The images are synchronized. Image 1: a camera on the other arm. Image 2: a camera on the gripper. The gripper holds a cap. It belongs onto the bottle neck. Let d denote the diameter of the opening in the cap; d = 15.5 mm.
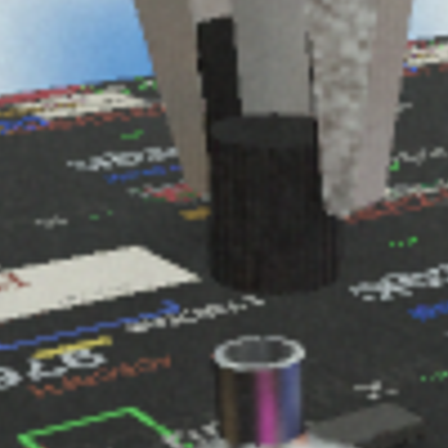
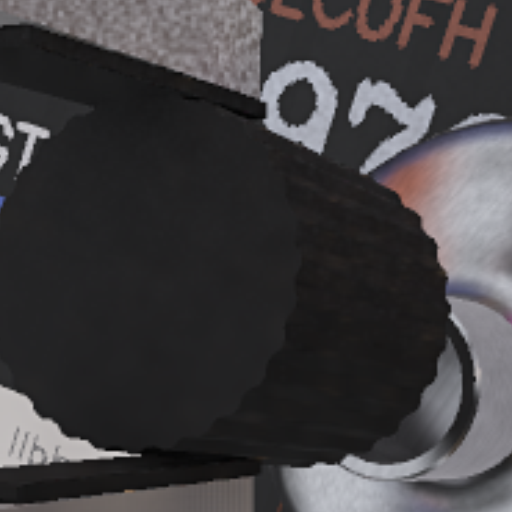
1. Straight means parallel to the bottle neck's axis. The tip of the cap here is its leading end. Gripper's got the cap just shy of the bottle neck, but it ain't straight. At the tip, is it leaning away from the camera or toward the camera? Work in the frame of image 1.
Away
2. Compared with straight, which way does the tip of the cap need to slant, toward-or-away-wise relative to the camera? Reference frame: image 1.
Toward the camera
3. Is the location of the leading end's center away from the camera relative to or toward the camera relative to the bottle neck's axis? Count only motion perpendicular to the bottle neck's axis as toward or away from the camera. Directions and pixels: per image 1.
toward
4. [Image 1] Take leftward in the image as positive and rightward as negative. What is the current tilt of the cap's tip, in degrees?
2°
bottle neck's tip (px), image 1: (258, 351)
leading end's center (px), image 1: (275, 272)
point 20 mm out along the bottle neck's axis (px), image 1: (253, 231)
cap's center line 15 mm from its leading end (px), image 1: (275, 179)
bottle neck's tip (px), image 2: (386, 384)
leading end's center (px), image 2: (307, 316)
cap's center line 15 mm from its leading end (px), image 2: (201, 288)
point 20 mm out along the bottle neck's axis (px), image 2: (266, 376)
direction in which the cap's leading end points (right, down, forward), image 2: [0.47, 0.07, 0.88]
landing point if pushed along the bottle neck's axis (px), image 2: (387, 327)
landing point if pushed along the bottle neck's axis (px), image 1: (278, 357)
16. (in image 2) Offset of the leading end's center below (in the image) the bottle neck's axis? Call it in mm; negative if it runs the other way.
-4
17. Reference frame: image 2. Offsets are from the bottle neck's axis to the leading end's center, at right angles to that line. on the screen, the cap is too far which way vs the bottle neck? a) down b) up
b
